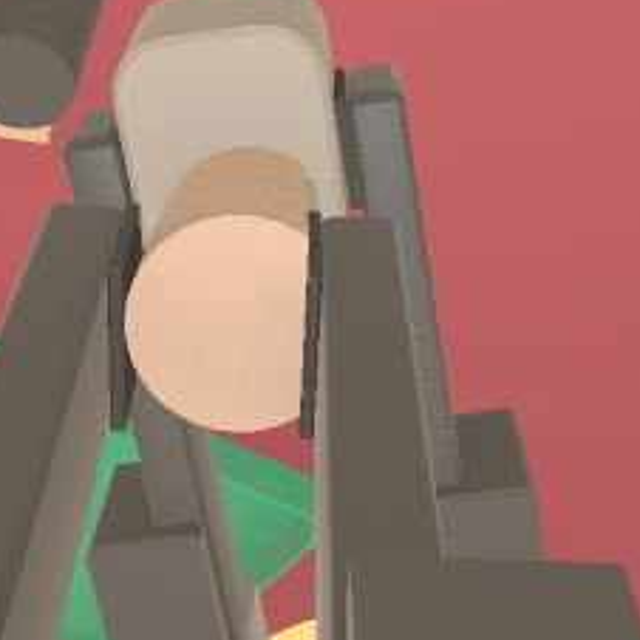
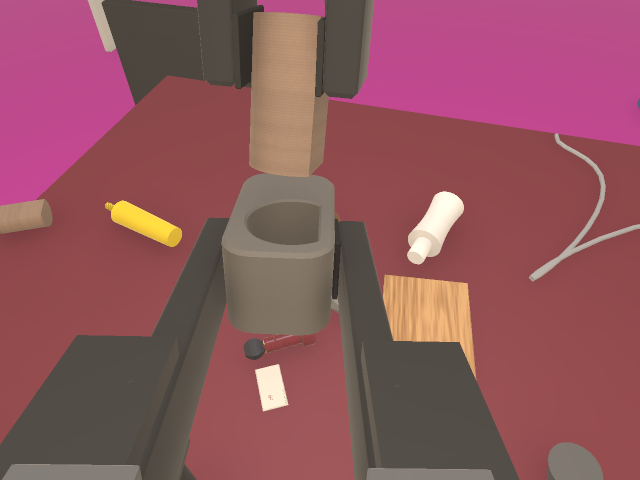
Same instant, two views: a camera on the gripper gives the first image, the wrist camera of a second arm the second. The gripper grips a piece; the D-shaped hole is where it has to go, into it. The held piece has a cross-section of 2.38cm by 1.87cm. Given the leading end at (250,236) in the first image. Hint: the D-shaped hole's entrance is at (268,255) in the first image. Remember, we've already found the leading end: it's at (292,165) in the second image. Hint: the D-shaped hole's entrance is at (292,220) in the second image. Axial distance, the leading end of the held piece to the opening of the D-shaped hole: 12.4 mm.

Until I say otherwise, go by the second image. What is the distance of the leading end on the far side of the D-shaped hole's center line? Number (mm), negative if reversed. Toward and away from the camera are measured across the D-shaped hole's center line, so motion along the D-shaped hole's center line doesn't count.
8.6
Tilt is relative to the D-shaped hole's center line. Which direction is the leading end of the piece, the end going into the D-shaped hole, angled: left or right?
left
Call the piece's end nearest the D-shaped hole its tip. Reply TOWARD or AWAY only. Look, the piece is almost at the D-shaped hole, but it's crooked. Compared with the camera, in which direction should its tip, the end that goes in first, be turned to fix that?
AWAY
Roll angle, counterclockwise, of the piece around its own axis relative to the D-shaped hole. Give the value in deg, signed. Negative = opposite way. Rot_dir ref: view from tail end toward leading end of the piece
-11
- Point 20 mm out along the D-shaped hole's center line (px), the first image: (261,320)
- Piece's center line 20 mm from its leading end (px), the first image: (244,279)
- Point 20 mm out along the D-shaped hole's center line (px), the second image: (292,150)
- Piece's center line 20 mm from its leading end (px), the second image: (297,90)
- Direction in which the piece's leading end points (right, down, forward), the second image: [-0.08, 0.93, 0.37]
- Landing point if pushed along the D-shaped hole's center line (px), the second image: (292,205)
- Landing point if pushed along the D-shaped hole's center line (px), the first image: (254,200)
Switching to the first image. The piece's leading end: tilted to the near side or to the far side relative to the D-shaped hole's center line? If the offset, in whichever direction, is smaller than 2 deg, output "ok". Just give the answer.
Far side
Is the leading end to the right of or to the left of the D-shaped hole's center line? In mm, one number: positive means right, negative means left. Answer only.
-2.7
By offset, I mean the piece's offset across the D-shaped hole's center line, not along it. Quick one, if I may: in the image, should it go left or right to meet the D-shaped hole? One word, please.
right
